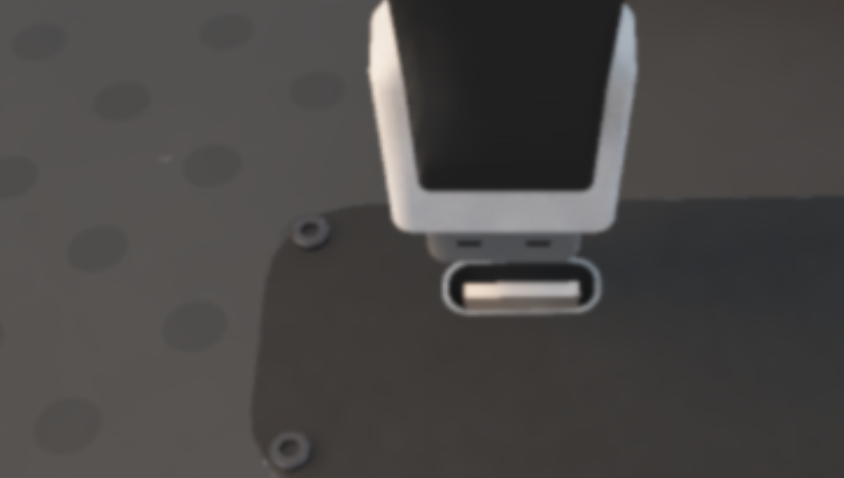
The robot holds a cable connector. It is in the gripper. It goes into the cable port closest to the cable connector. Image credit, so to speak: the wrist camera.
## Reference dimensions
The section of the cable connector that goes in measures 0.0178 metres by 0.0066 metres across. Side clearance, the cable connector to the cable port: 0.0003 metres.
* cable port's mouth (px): (521, 286)
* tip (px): (503, 239)
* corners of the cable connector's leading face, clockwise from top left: (428, 215), (578, 215), (579, 264), (427, 264)
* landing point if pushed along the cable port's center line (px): (505, 285)

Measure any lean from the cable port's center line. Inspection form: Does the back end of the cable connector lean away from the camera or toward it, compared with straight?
The back end leans 6° toward the camera.

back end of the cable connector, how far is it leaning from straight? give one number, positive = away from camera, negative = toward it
-6°
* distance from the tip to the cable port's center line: 2.0 mm
